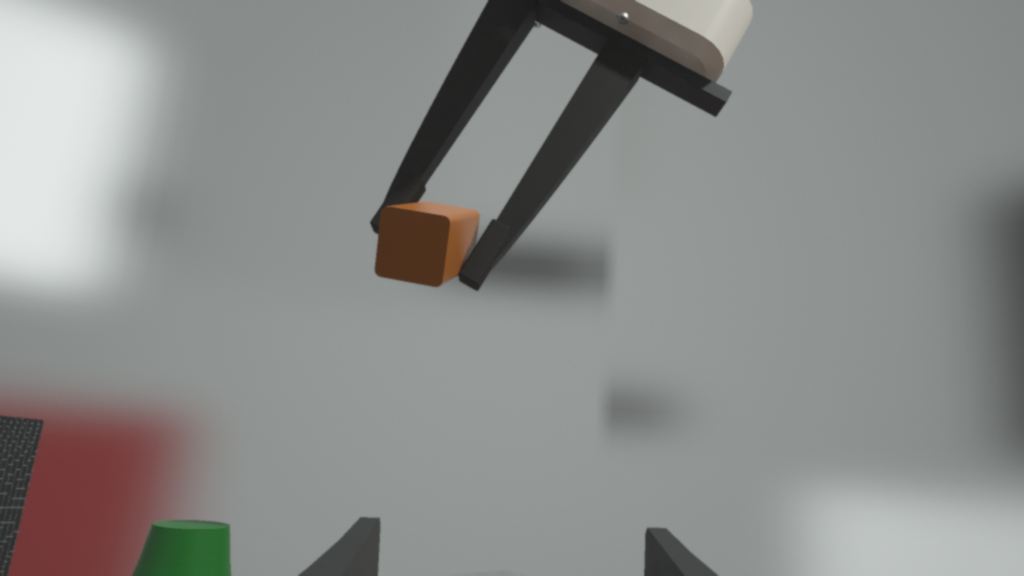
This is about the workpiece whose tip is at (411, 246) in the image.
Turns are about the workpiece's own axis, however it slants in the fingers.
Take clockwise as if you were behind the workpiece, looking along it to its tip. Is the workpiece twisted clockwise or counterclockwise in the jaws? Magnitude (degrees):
clockwise, 20 degrees

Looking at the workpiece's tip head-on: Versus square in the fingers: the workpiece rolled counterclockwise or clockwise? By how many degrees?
counterclockwise, 20 degrees

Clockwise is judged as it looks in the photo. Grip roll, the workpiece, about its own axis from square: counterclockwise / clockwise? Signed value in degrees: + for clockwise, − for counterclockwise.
-20

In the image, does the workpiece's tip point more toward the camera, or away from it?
toward
